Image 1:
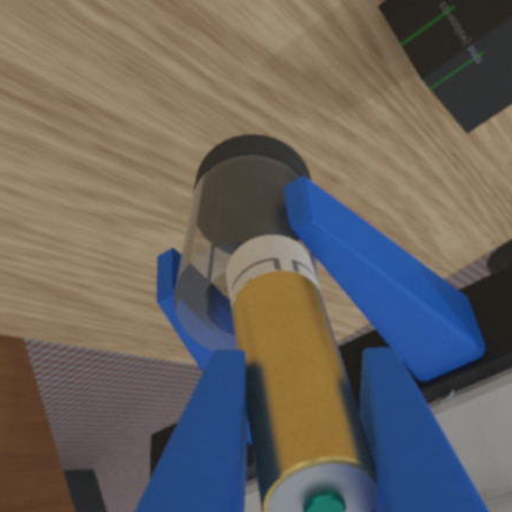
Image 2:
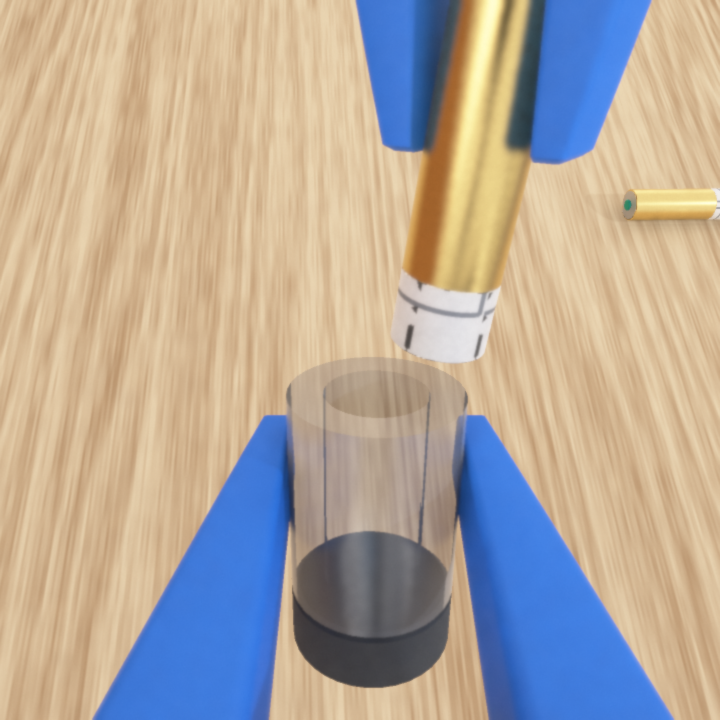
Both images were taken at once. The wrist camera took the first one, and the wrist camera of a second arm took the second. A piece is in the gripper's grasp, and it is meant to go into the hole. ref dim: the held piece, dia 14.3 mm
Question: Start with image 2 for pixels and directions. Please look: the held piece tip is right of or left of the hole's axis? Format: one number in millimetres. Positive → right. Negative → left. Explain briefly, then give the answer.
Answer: Leading end at (437, 342), hole at (376, 392)
Gap along the axis ≈ 5.1 mm
Pushed straight in, it lands at (435, 373)
Its miss has a component of 57.3 px right
Scale that way ≈ 6.75 px/mm
Offset = 57.3 / 6.75 = 8.5 mm
=> 8.5

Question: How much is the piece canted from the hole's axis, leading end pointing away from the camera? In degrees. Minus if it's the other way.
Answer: 3

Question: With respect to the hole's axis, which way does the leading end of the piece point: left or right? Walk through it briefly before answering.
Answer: Leading end at (437, 342)
30 mm back along its center line: (480, 137)
If it were straight, that would be at (450, 133)
The difference has a component of 30.0 px right
At about 7.65 px/mm, that's 30.0 / 7.65 = 3.9 mm
Its back end leans asin(3.9 / 30) = 7° that way, so its leading end points left
=> left

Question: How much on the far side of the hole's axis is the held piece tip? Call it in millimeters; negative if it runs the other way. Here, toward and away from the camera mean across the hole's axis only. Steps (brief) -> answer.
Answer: Image 2: leading end at (437, 342), hole at (376, 392)
Image 1: leading end at (268, 270), hole at (247, 303)
Let g be the gap along the axis, d the offset away from image 2's camera, and s the offset to the right in image 2
s ≈ 8.5 mm
In image 2 it looks 7.7 mm out along the axis: 0.9 g + 0.44 d - 0.02 s = 7.7
In image 1 it looks -5.6 mm out along the axis: 0.59 g - 0.68 d - 0.42 s = -5.6
Solving: g = 5.1 mm, d = 7.4 mm
=> 7.4

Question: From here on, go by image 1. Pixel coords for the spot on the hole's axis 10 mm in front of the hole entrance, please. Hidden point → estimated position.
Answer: (245, 338)

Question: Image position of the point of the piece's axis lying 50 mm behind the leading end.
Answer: (323, 503)

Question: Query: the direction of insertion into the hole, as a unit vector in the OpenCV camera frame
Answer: [-0.02, -0.57, 0.82]

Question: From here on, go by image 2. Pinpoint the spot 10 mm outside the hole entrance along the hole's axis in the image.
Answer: (378, 327)

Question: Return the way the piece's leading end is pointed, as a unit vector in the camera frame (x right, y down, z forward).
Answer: [-0.14, 0.88, 0.45]

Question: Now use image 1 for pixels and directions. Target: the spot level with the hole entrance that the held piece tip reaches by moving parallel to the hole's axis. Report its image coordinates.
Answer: (269, 254)

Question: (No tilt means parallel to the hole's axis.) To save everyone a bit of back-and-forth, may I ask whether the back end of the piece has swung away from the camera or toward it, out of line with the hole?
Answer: Toward
